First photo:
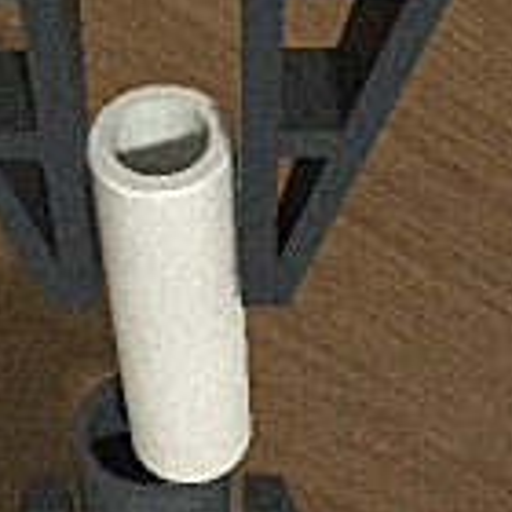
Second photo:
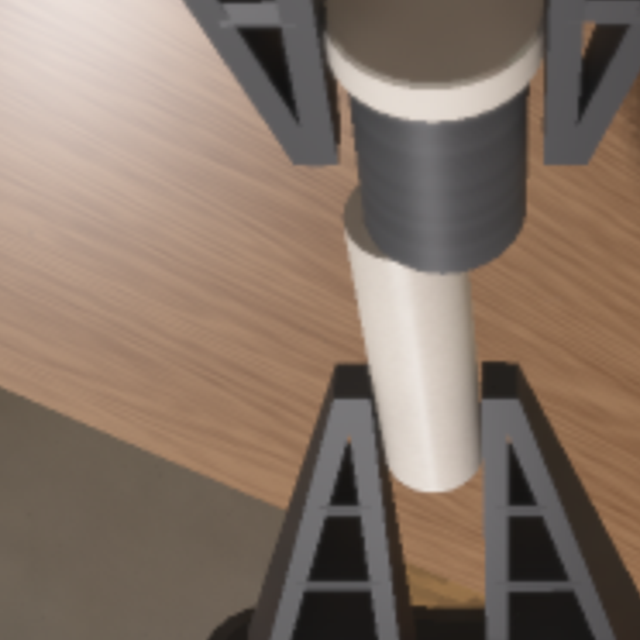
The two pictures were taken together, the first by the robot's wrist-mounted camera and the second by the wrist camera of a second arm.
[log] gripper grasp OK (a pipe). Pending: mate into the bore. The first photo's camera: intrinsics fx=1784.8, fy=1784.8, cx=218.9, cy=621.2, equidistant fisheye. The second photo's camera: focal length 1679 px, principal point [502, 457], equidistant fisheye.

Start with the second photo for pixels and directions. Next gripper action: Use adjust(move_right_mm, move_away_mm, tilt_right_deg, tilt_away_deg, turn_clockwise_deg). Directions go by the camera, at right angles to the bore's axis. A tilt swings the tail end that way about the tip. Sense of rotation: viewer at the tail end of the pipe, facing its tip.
adjust(4.2, 0.1, -2, 4, 0)

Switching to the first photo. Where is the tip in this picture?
[190, 431]

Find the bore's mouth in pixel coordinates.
[151, 431]

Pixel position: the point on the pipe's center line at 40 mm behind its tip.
[166, 195]

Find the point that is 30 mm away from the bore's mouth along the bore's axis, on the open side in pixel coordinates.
[139, 247]

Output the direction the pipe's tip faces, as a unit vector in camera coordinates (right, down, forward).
[0.04, 0.42, 0.91]

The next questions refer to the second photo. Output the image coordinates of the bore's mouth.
[444, 205]

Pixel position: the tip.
[403, 212]

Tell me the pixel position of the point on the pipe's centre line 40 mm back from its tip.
[430, 418]

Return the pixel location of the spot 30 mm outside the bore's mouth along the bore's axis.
[452, 353]

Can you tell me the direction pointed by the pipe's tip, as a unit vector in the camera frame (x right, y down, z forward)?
[-0.03, -0.51, -0.86]

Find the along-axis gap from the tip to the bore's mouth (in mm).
0.6 mm

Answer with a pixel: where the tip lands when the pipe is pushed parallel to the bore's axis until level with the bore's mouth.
[403, 209]

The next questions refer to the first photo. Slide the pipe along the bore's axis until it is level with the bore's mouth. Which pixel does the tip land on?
[190, 434]
